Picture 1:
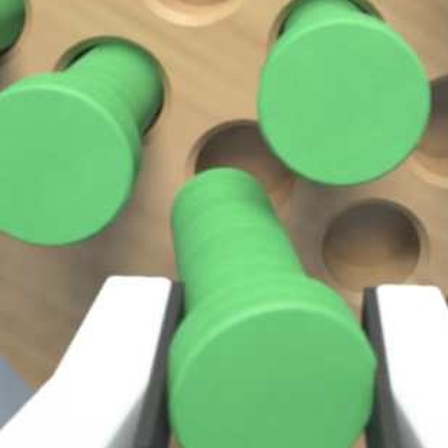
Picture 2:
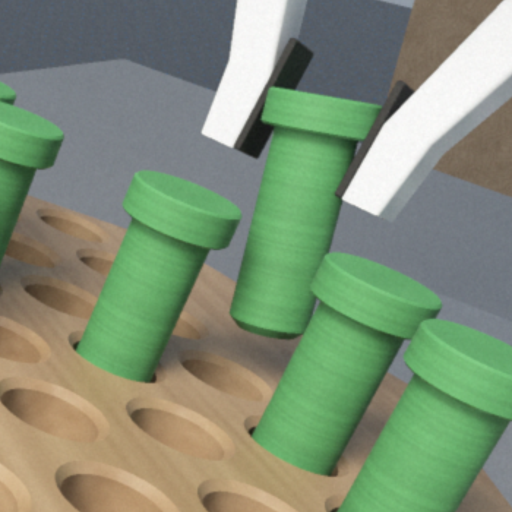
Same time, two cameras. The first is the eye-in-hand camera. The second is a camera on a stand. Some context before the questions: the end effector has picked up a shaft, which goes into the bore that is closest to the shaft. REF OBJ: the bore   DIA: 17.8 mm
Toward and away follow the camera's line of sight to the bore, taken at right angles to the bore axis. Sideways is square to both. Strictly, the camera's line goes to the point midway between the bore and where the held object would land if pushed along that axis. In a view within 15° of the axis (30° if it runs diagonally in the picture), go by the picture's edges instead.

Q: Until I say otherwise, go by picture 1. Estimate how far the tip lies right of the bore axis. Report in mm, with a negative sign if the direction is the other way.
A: -3.0
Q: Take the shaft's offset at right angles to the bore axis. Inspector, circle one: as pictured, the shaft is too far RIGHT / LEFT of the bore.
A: Left
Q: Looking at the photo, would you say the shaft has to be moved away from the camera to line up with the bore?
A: No
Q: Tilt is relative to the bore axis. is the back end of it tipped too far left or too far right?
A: right
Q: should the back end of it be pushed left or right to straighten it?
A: left
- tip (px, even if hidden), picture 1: (219,210)
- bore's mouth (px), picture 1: (244,176)
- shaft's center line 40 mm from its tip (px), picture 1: (265,358)
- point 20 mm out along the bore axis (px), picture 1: (237,224)
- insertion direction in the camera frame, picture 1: [-0.02, -0.22, 0.97]
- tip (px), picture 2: (266,330)
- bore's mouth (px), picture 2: (225,374)
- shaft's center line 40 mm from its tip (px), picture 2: (316,133)
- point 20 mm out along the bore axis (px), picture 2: (266,289)
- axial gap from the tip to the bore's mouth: 12.1 mm
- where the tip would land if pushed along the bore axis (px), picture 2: (240,381)
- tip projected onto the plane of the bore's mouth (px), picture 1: (225,183)
